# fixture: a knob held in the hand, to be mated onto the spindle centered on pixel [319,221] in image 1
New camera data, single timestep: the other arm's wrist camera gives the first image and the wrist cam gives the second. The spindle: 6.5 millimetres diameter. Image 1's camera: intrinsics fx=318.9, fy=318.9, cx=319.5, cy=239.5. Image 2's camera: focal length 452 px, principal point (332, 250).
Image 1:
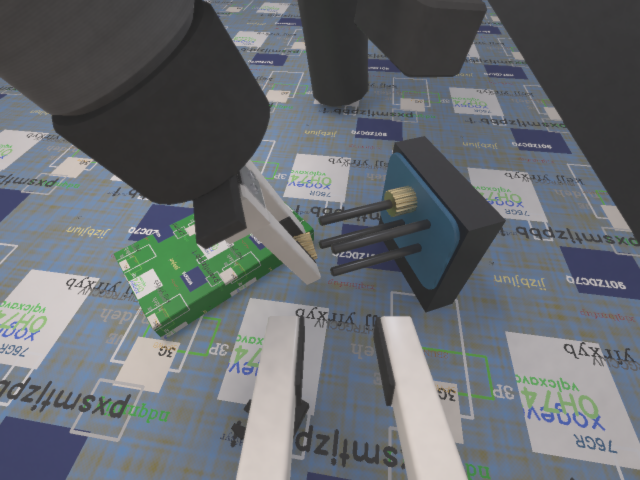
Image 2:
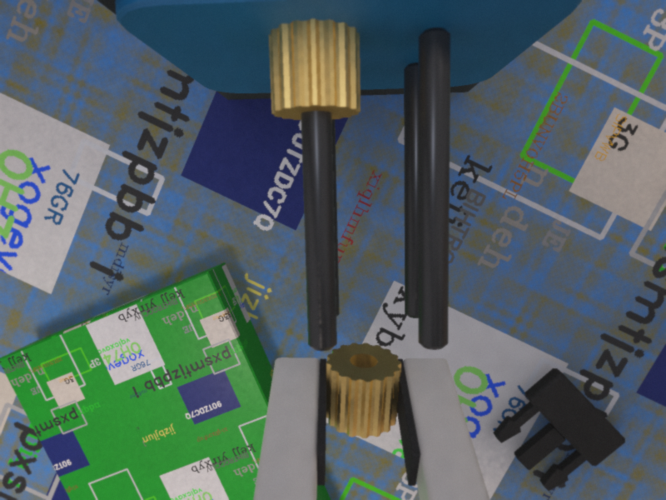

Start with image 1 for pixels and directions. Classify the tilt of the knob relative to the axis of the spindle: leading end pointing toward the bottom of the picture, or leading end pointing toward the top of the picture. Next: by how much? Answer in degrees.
3° up
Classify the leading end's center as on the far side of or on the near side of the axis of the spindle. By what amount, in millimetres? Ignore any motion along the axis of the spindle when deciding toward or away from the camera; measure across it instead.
2.2 mm to the far side
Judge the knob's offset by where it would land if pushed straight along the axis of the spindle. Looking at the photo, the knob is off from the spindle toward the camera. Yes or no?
No
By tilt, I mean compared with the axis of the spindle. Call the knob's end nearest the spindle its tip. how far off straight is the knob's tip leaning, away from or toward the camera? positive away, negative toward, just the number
-9°
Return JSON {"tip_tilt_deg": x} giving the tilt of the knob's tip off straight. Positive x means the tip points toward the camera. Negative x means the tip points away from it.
{"tip_tilt_deg": 9}
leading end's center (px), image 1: (313, 245)
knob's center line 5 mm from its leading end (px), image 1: (306, 247)
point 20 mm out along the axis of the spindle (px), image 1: (289, 228)
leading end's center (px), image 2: (363, 360)
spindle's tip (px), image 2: (322, 347)
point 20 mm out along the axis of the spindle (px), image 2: (325, 431)
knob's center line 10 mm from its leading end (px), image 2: (361, 395)
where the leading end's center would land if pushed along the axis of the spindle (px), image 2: (363, 332)
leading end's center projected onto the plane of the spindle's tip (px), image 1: (323, 242)
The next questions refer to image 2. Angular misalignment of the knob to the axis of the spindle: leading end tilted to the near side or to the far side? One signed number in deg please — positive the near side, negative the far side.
9
